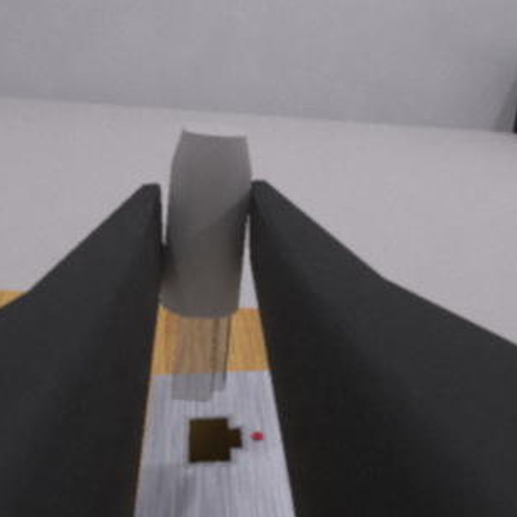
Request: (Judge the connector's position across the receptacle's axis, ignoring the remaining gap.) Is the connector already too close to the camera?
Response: Yes
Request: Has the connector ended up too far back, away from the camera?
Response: No
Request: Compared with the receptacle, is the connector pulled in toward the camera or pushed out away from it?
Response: Pulled in
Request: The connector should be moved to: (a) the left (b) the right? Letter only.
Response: b
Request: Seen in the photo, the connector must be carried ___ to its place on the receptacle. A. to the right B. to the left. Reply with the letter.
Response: A
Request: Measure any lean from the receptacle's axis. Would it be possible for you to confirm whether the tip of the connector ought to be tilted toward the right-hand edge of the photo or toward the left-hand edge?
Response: It ought to be tilted toward the right-hand edge.
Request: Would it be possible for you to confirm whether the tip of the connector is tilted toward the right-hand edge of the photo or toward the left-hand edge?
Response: It is tilted toward the left-hand edge.
